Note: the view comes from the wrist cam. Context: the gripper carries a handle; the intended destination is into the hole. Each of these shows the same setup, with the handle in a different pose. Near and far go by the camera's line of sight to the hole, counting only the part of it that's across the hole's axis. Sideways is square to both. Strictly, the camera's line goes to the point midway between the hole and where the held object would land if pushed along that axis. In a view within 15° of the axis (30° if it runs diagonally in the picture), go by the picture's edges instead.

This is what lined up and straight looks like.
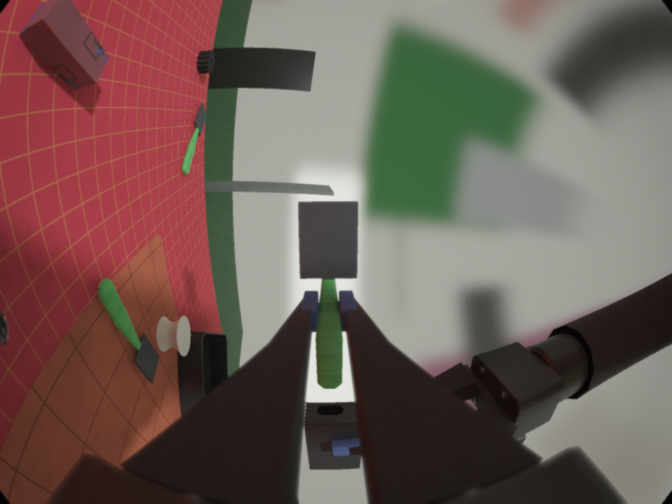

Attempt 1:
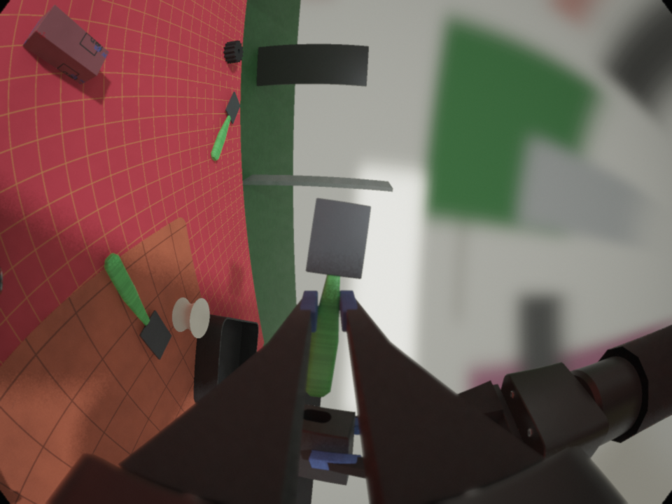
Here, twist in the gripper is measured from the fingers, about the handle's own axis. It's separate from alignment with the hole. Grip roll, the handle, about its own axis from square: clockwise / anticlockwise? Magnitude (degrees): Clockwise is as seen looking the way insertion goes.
Anticlockwise, 0.9°
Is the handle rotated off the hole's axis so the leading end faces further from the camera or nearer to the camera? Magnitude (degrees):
Nearer, 11.1°

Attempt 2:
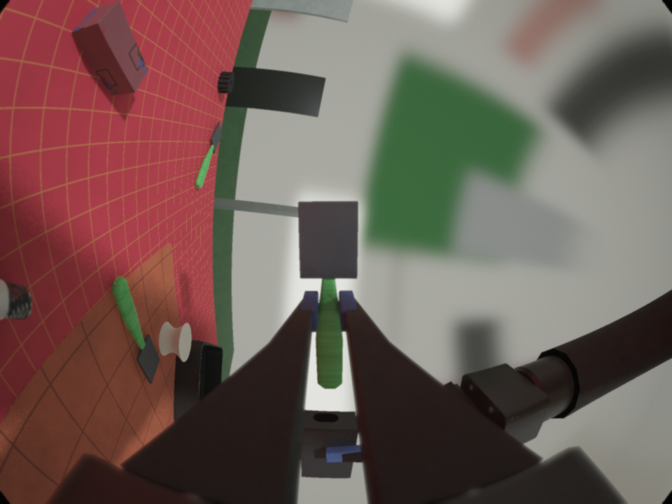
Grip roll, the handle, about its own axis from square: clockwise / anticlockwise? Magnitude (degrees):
Clockwise, 2.3°
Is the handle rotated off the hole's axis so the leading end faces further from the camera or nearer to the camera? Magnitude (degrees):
Further, 6.0°

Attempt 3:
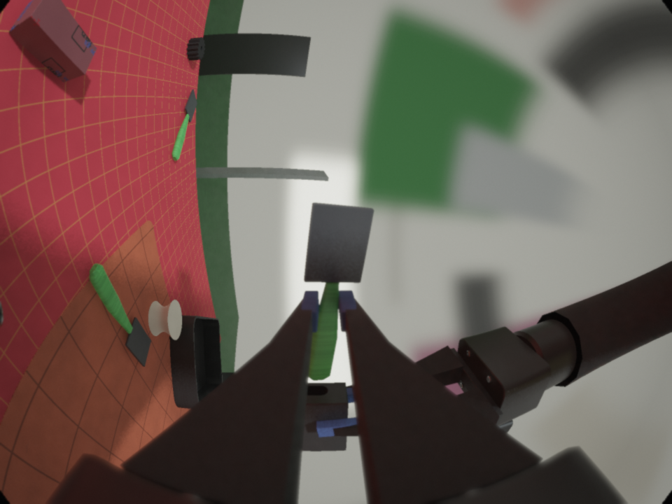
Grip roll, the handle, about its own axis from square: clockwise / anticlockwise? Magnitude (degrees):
Anticlockwise, 12.7°
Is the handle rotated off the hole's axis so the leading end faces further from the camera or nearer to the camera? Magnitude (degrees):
Further, 6.2°

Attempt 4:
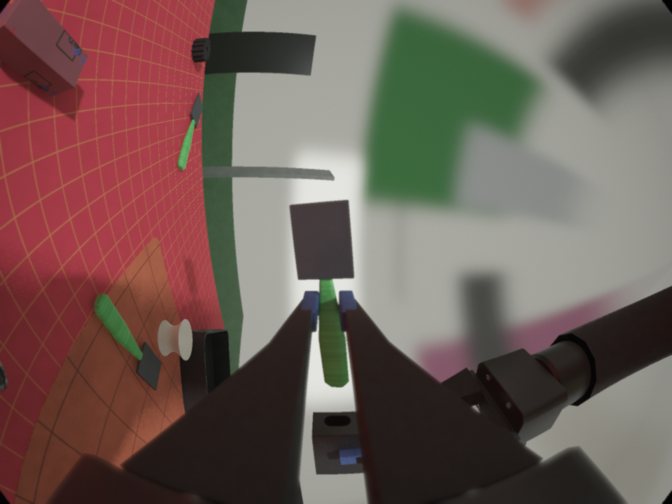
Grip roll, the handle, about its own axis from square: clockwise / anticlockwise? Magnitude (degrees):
Clockwise, 10.3°
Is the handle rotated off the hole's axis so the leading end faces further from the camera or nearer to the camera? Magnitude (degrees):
Nearer, 2.1°

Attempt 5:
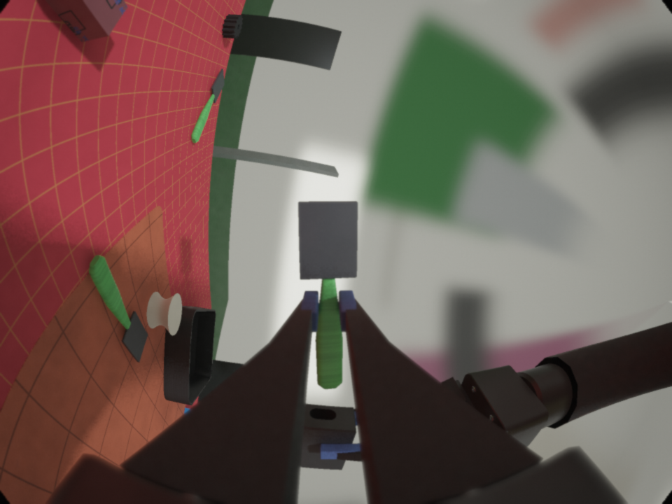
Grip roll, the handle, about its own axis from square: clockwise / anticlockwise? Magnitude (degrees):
Anticlockwise, 7.5°
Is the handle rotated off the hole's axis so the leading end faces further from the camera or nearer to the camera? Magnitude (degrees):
Nearer, 3.5°

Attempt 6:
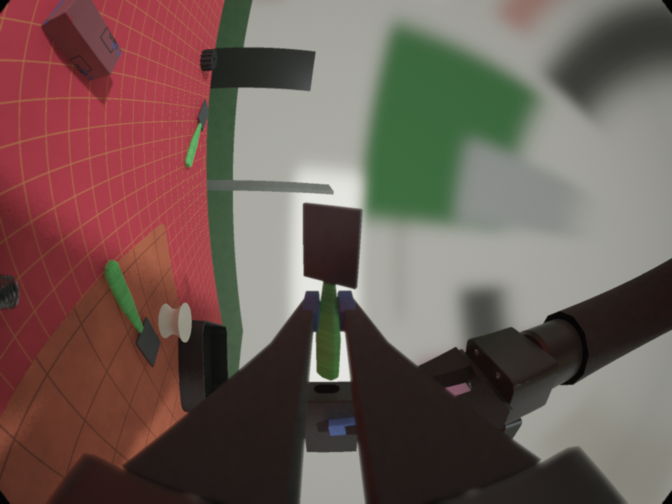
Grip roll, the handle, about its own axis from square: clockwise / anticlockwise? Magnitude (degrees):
Clockwise, 26.9°
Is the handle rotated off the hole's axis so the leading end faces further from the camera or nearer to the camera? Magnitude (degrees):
Further, 10.5°

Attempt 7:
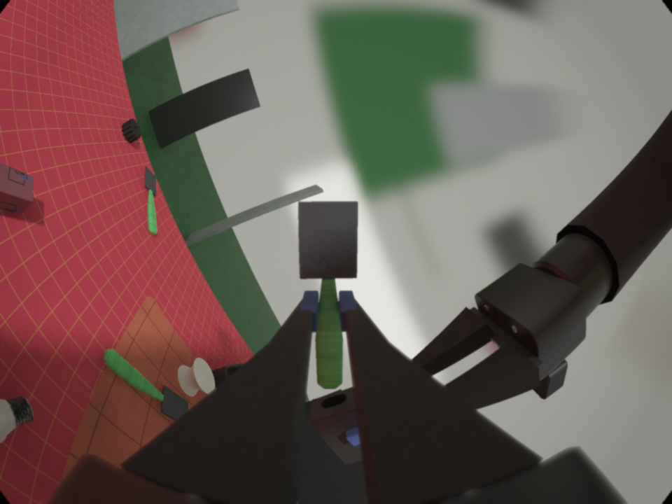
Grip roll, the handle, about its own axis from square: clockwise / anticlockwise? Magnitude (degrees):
0.0°
